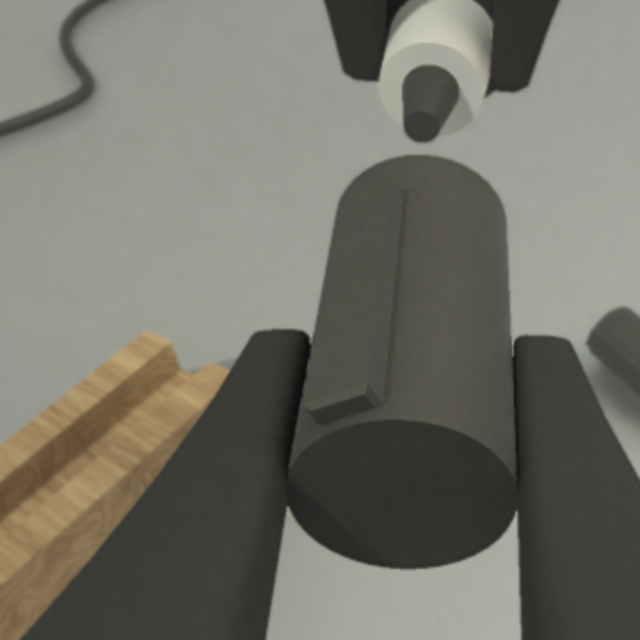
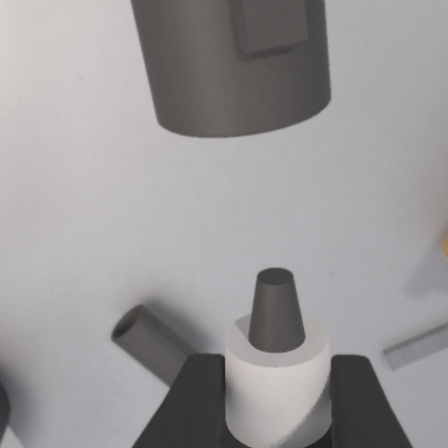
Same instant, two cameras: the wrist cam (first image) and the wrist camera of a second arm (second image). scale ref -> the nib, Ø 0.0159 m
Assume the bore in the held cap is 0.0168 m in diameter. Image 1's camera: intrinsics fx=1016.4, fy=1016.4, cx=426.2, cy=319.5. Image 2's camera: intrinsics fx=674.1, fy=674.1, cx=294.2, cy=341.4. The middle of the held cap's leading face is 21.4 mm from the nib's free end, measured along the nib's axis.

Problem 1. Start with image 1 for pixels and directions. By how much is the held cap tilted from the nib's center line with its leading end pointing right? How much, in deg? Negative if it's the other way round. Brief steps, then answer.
Leading end at (421, 227)
30 mm back along its center line: (407, 420)
If it were straight, that would be at (376, 422)
The difference has a component of 28.9 px right
At about 10.99 px/mm, that's 28.9 / 10.99 = 2.6 mm
Its rear end leans asin(2.6 / 30) = 5° that way, so its leading end points left
So: -5
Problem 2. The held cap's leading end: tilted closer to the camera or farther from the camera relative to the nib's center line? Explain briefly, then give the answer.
Leading end at (421, 227)
30 mm back along its center line: (407, 420)
If it were straight, that would be at (376, 422)
The difference has a component of 8.5 px closer to the camera
At about 7.34 px/mm, that's 8.5 / 7.34 = 1.2 mm
Its rear end leans asin(1.2 / 30) = 2° that way, so its leading end points farther from the camera
So: Farther
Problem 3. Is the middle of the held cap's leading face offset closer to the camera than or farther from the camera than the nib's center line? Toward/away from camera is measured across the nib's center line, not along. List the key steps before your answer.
Image 1: leading end at (421, 227), nib at (421, 127)
Image 2: leading end at (244, 108), nib at (275, 276)
Let g be the gap along the axis, d the offset away from image 1's camera, and s the offset to the right in image 1
s ≈ 2.8 mm
In image 1 it looks 10.7 mm out along the axis: 0.53 g + 0.85 d - 0.02 s = 10.7
In image 2 it looks 18.7 mm out along the axis: 0.87 g + 0.47 d + 0.12 s = 18.7
Solving: g = 21.5 mm, d = -0.8 mm
So: Closer
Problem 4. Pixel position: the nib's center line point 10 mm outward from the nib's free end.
(410, 170)
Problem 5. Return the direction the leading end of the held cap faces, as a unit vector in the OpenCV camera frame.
[0.04, -0.65, 0.76]
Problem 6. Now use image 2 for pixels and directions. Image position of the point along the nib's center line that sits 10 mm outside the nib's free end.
(273, 203)
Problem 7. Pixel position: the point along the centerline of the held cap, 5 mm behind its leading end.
(237, 61)
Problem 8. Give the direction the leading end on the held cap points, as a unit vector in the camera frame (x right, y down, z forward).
[0.10, 0.81, 0.58]
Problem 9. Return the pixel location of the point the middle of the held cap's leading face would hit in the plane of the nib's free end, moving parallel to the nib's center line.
(252, 276)
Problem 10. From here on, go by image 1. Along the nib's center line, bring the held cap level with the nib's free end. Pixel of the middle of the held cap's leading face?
(443, 128)
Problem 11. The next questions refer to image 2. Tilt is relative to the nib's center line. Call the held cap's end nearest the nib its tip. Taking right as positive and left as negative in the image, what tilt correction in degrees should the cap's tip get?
-5°
